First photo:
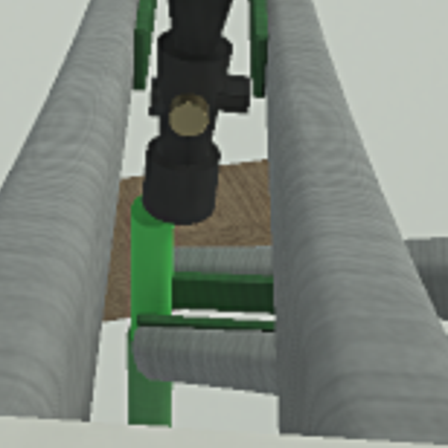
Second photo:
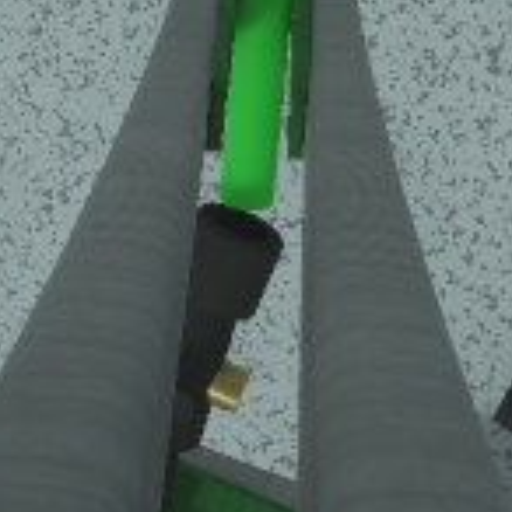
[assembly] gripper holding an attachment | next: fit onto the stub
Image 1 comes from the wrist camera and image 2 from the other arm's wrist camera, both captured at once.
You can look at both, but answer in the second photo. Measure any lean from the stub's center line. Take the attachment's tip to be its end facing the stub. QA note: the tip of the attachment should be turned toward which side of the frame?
Left
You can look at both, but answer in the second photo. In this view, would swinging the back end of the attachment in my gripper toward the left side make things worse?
Yes
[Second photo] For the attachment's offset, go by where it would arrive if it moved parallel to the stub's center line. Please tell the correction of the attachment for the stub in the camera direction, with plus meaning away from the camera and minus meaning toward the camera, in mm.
+4 mm
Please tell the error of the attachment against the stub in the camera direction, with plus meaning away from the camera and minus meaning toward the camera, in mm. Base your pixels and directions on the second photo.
-4 mm
